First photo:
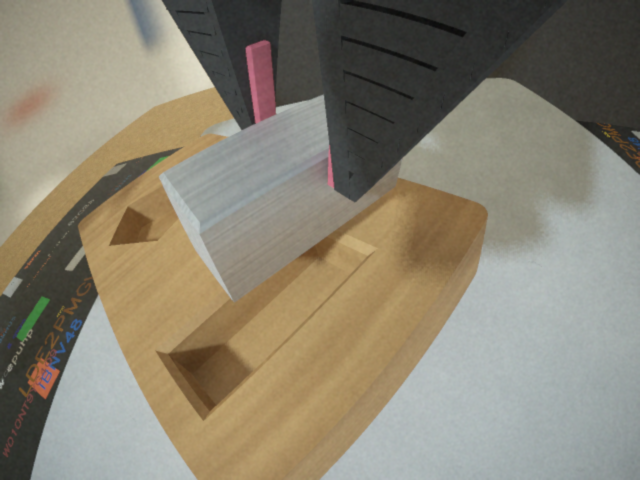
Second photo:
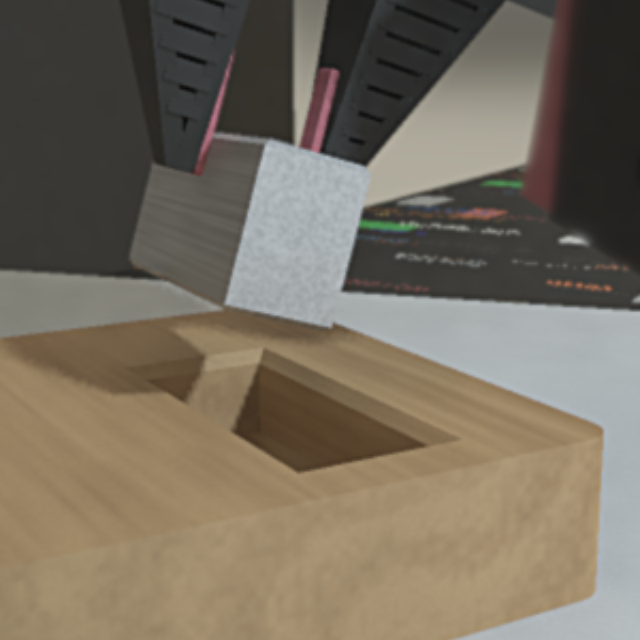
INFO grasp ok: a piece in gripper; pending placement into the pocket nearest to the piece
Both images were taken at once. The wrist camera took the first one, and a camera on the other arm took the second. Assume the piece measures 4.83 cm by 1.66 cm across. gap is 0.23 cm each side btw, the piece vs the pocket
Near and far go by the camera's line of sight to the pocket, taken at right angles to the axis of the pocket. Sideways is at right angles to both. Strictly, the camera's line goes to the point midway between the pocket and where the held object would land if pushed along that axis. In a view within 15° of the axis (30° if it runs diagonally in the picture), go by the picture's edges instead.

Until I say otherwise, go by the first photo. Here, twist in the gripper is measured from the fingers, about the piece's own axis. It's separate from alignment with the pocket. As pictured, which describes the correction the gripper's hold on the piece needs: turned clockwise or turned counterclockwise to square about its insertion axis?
It needs to be turned counterclockwise.
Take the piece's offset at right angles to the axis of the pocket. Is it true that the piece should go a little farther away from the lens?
No
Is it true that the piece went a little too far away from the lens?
Yes
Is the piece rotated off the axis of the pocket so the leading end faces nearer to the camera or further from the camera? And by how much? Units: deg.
Further, 15 degrees
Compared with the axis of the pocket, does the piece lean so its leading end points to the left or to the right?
Left
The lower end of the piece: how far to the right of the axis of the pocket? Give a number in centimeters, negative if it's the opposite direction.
+1.63
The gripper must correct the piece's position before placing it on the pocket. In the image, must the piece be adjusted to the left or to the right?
To the left
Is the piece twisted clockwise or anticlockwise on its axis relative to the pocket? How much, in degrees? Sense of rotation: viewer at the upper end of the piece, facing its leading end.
Clockwise, 7 degrees
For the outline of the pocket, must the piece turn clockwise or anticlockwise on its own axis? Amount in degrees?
Anticlockwise, 7 degrees
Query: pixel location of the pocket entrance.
(263, 302)
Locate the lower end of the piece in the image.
(301, 217)
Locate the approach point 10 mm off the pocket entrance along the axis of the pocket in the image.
(247, 275)
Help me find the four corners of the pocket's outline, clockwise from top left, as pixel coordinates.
(163, 350), (308, 223), (366, 250), (205, 408)
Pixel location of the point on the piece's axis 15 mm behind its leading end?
(298, 169)
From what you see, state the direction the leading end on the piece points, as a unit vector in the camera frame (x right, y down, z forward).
[-0.01, 0.59, 0.81]
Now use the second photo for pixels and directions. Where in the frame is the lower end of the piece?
(219, 295)
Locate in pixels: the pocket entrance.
(278, 400)
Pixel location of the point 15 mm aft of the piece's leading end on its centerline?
(243, 202)
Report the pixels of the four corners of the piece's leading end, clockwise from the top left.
(134, 265), (213, 283), (321, 331), (227, 311)
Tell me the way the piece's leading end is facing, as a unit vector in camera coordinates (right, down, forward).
[-0.25, 0.97, 0.07]
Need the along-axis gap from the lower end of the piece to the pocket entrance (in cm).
1.24 cm
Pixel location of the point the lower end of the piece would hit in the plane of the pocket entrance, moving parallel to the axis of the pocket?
(221, 371)
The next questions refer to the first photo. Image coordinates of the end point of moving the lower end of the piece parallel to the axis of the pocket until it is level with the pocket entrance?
(313, 254)
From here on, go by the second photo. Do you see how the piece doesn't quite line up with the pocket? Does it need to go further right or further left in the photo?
It needs to go further right.
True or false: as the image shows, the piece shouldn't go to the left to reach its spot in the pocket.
True
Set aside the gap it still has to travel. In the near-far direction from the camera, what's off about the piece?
It's too far from the camera.
